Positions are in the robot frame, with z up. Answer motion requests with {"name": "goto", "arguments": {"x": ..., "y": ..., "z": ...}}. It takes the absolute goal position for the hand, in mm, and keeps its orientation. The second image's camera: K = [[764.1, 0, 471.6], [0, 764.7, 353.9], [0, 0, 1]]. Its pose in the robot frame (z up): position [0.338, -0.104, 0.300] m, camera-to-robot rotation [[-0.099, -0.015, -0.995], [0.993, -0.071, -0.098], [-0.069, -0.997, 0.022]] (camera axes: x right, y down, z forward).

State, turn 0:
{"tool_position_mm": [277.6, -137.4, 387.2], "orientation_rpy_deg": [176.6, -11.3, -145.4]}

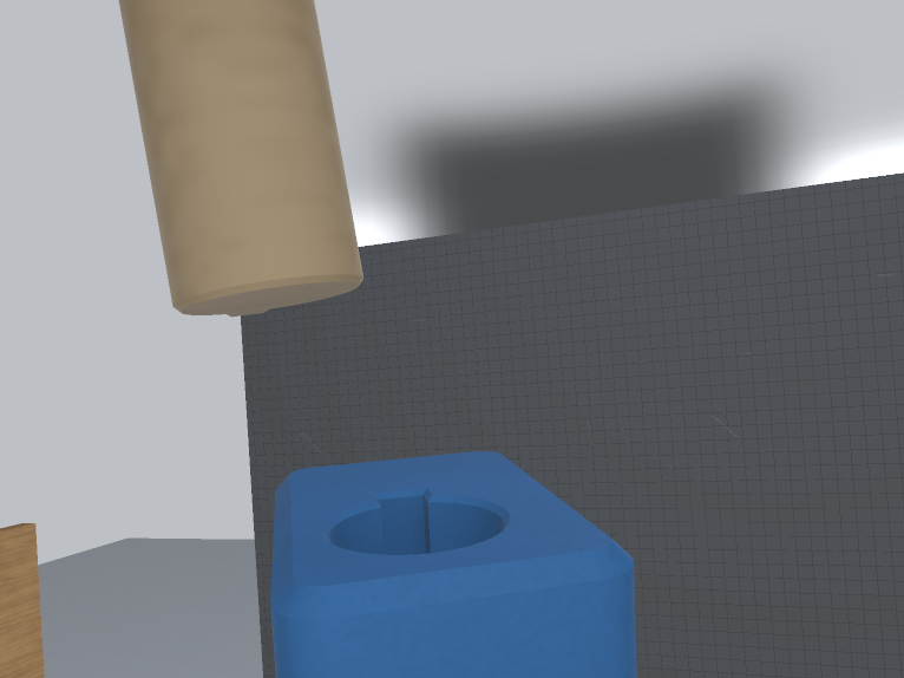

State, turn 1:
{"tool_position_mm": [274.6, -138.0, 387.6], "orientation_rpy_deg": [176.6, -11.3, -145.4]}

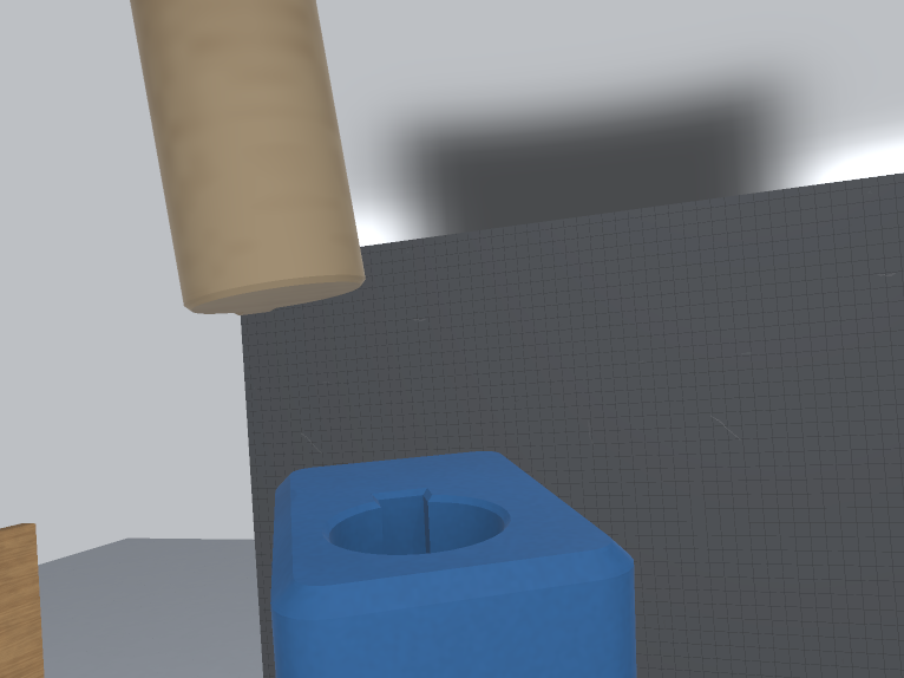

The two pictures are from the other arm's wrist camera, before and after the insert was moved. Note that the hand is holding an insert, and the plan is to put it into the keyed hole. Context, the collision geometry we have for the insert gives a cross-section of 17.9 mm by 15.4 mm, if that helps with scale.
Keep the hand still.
{"name": "goto", "arguments": {"x": 274.6, "y": -138.0, "z": 387.6}}
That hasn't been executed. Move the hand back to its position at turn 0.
{"name": "goto", "arguments": {"x": 277.6, "y": -137.4, "z": 387.2}}
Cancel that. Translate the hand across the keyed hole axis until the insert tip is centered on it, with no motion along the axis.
{"name": "goto", "arguments": {"x": 270.7, "y": -127.5, "z": 387.7}}
